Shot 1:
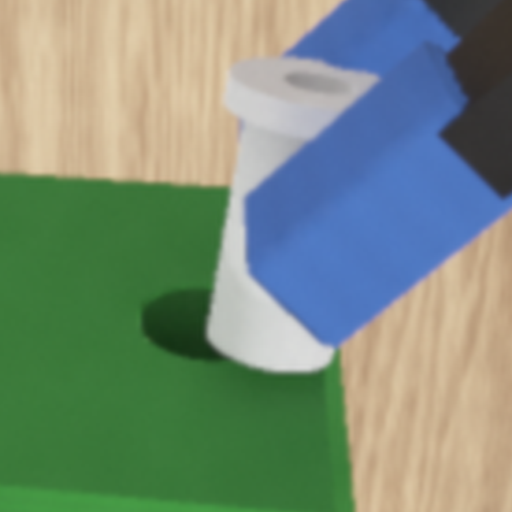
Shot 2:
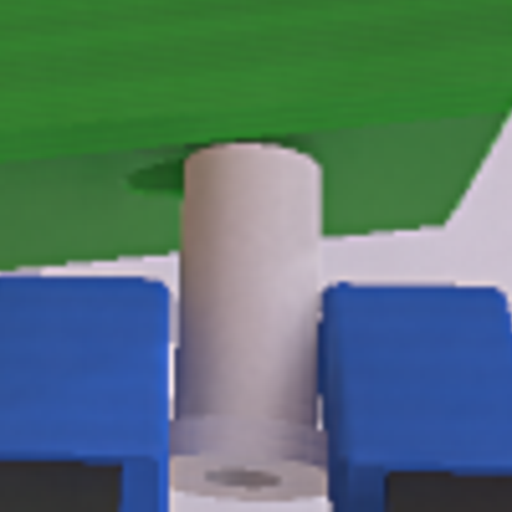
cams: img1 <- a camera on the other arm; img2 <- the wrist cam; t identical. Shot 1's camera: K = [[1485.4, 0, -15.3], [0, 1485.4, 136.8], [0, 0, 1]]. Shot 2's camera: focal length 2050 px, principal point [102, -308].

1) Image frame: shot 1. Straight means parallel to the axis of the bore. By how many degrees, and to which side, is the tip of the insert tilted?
5° to the left
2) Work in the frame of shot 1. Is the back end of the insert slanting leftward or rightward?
It slants rightward.
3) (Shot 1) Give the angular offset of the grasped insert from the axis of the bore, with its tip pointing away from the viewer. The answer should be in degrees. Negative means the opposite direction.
-10
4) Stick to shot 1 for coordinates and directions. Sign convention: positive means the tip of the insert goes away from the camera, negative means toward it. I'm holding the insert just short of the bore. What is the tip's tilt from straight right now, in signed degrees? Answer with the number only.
-10
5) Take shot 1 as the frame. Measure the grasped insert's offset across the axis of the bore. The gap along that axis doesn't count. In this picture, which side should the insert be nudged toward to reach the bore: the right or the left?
It should be nudged toward the left.
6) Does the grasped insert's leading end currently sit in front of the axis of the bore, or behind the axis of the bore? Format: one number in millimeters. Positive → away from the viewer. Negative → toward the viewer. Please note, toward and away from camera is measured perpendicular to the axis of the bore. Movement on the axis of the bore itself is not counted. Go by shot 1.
-3
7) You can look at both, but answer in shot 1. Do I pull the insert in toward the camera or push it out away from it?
Push it out away from the camera, 3 mm.
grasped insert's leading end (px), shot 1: [269, 341]
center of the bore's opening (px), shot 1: [204, 320]
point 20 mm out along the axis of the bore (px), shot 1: [223, 55]
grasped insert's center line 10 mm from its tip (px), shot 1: [295, 201]
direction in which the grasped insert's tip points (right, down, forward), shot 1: [-0.11, 0.94, 0.32]
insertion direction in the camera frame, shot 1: [0.01, 0.89, 0.47]
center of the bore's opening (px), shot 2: [195, 177]
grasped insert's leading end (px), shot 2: [252, 169]
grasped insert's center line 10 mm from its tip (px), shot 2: [247, 334]
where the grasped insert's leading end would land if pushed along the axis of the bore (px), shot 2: [250, 153]
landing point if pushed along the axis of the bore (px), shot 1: [268, 353]
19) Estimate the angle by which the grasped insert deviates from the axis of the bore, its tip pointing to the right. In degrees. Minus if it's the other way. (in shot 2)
9
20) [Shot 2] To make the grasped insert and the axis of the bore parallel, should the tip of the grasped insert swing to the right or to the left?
left
